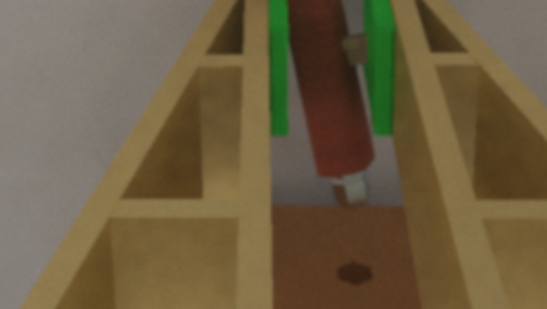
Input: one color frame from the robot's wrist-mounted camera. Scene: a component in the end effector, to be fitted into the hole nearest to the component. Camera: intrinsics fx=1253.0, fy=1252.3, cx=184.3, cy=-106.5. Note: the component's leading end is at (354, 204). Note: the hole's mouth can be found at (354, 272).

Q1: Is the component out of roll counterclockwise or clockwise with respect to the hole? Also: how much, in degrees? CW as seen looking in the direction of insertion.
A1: clockwise, 16 deg

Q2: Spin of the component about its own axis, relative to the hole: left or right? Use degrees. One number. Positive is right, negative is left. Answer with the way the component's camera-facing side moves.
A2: -16

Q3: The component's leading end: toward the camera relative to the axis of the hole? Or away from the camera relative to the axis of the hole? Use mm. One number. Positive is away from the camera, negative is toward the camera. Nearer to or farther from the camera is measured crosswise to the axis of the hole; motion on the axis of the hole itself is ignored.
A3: 1.6

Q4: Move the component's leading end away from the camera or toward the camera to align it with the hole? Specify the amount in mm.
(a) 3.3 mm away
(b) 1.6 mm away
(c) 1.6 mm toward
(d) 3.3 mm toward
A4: c

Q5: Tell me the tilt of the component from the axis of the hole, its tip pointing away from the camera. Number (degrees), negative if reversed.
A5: -17

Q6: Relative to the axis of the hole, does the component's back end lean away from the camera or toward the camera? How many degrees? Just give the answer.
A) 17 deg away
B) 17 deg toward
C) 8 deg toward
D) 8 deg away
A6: A

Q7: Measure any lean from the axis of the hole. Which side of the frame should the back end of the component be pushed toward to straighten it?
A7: Right

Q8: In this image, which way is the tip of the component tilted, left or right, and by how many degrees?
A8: Right, 13 degrees

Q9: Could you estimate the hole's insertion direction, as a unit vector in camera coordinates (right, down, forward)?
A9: [0.03, 0.94, 0.34]

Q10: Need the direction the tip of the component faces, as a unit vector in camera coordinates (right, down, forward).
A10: [0.21, 0.98, 0.03]

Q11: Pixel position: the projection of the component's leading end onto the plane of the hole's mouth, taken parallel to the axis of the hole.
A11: (354, 264)

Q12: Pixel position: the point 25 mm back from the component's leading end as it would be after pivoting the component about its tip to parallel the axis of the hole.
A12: (357, 25)
